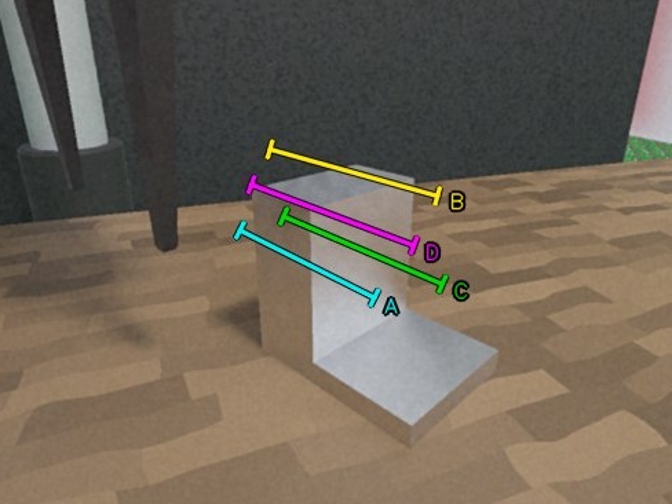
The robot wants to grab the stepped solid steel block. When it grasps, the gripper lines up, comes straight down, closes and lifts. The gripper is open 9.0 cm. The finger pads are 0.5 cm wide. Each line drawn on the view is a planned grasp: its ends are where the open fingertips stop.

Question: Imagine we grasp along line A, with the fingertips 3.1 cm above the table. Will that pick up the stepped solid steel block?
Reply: Yes.
